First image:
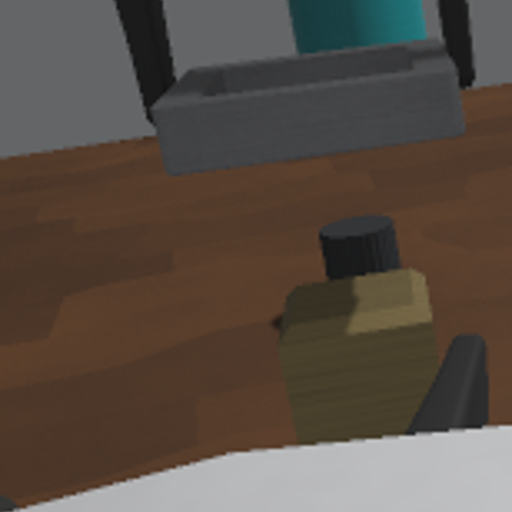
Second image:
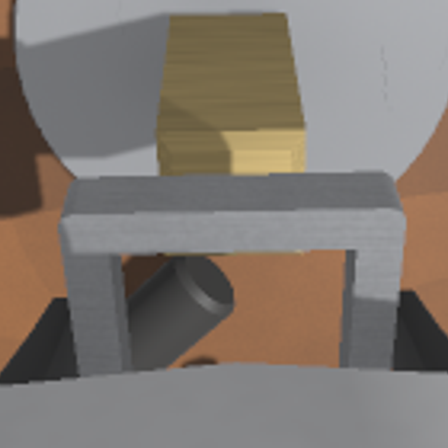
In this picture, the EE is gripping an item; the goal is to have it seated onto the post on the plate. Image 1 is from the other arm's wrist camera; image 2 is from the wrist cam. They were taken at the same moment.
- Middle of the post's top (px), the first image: (353, 294)
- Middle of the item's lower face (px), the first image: (322, 129)
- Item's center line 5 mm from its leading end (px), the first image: (315, 91)
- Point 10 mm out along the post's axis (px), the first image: (340, 226)
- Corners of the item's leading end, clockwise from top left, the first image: (201, 123), (446, 91), (467, 136), (164, 178)
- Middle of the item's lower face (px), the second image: (234, 304)
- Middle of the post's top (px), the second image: (232, 203)
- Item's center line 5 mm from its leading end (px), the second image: (235, 330)
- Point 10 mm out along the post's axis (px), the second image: (233, 242)
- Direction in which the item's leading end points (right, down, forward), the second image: [-0.03, -0.56, 0.83]
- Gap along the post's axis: 23.5 mm
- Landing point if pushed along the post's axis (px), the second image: (232, 201)
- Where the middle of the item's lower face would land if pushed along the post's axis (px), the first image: (353, 294)
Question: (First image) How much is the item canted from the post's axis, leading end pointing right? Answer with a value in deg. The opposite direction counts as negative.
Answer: 0.0
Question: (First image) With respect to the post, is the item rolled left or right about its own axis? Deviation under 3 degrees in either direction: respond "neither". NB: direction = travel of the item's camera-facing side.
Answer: neither
